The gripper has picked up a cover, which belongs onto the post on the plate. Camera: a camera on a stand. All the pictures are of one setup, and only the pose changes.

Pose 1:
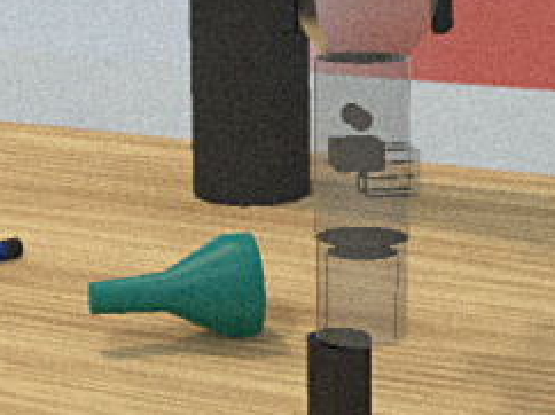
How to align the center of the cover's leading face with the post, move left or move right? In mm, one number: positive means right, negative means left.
-5.6
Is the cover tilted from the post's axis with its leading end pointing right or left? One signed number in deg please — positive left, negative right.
0
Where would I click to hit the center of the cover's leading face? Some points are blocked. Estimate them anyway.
x=361, y=335
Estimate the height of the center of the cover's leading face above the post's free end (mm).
0.5 mm

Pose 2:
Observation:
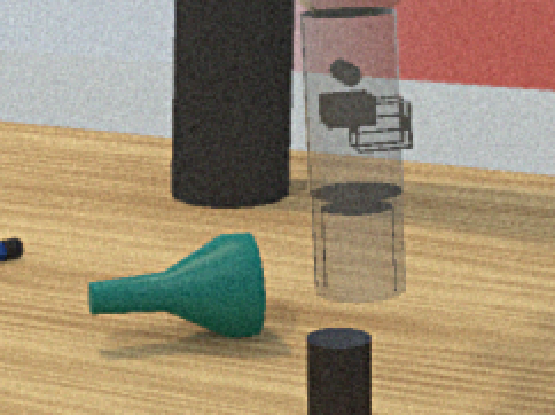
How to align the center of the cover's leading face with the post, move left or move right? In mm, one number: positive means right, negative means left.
-5.5
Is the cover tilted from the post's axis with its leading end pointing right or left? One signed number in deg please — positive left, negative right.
-2
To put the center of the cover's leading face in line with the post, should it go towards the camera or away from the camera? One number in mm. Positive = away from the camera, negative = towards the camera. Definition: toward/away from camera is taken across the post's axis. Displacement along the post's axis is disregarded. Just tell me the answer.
-0.9
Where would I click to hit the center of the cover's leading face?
x=360, y=290
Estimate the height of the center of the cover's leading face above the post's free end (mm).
11.7 mm

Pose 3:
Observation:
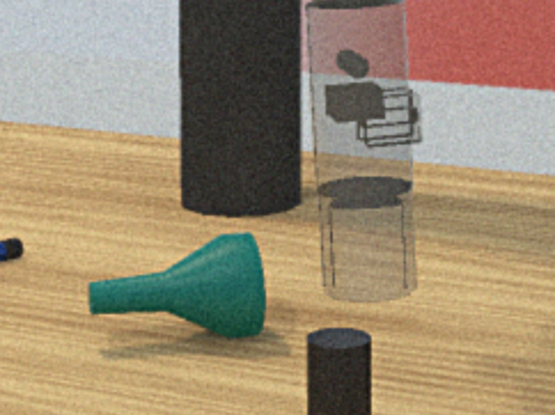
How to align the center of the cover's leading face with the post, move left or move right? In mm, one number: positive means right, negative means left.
-7.6
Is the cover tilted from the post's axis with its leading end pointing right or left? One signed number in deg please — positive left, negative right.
-3
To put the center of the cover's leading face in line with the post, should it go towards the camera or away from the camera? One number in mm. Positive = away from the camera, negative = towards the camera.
12.4
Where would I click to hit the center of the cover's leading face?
x=370, y=288
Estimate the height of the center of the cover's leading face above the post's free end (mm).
16.1 mm

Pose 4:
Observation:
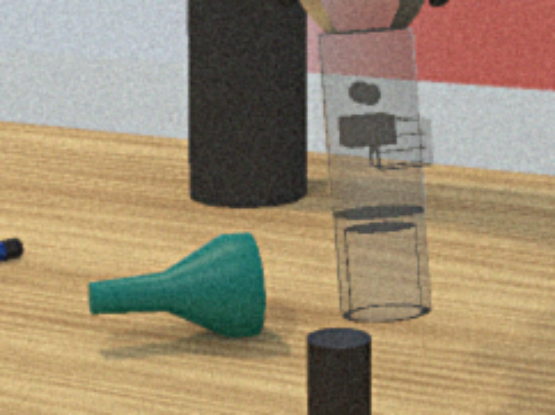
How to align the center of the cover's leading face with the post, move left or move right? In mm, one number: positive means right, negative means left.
-11.7
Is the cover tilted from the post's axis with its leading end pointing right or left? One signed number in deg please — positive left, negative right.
-4
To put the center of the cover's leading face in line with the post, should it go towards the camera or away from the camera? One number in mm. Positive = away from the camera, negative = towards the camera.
3.4
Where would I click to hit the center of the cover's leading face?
x=386, y=313
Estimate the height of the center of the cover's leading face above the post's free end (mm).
7.4 mm

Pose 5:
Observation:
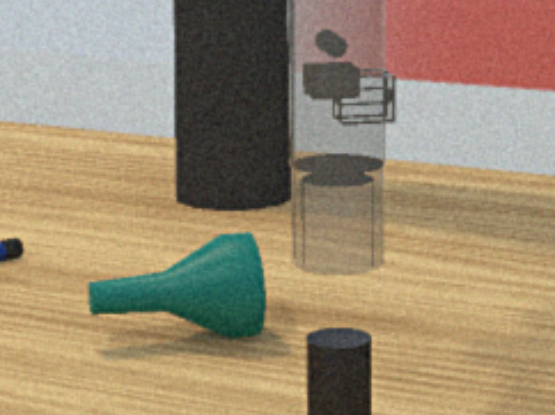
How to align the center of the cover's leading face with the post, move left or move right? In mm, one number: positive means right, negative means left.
0.0
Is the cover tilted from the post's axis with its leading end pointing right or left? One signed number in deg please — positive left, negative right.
0
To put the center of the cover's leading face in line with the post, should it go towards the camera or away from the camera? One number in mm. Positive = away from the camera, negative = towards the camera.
0.0
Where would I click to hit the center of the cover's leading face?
x=338, y=262
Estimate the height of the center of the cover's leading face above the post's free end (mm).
19.0 mm

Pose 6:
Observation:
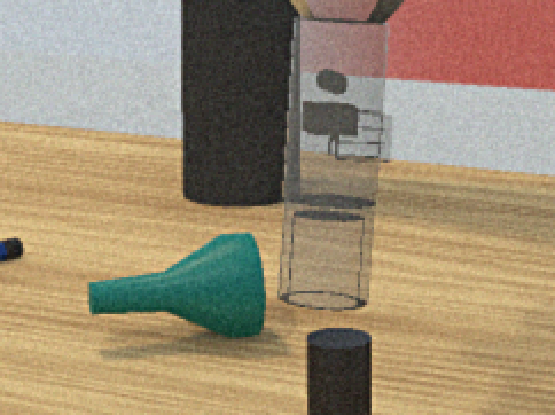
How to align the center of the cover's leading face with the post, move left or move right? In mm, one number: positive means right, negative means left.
3.8
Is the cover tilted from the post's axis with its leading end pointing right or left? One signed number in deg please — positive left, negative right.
4
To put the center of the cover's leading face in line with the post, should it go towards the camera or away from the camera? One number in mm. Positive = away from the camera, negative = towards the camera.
-0.3
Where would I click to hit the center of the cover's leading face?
x=323, y=300
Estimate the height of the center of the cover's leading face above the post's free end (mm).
9.4 mm
